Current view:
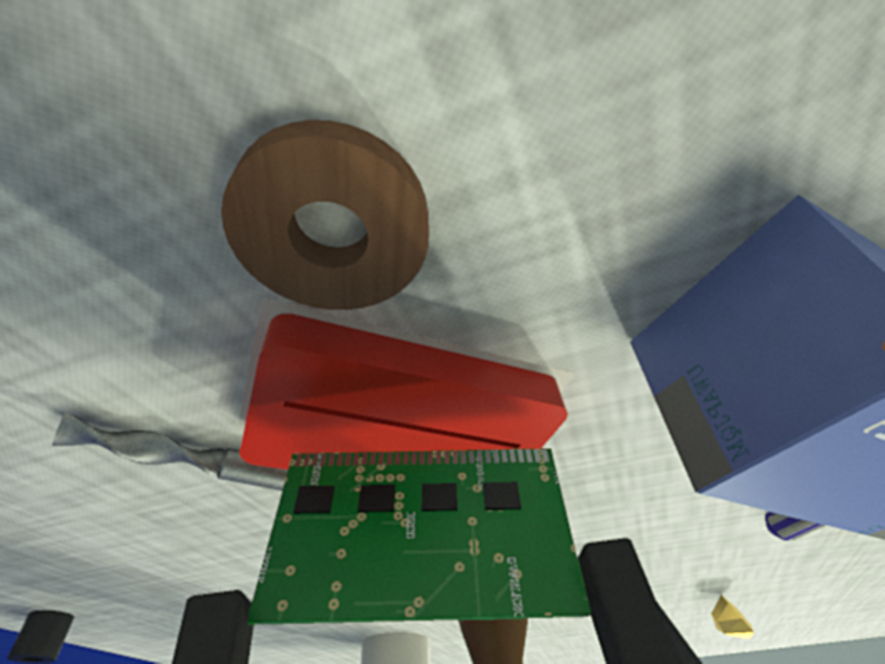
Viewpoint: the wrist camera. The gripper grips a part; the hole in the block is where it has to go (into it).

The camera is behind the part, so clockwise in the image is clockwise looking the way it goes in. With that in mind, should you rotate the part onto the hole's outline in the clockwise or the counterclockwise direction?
Rotate it in the clockwise direction.
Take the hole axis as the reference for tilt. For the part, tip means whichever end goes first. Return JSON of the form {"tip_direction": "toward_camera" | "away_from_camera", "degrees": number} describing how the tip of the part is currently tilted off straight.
{"tip_direction": "away_from_camera", "degrees": 2}
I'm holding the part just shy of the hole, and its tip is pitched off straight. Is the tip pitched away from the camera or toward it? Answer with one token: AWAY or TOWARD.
AWAY
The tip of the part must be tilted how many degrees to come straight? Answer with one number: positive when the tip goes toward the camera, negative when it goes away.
+2°
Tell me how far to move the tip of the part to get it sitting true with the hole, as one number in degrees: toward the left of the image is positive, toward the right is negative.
3°
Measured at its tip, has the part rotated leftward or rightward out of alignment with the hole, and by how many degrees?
Rightward, 3°
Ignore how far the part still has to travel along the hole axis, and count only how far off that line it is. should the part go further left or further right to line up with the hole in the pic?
further left
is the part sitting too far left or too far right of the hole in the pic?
too far right
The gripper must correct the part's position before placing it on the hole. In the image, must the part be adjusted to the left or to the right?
To the left
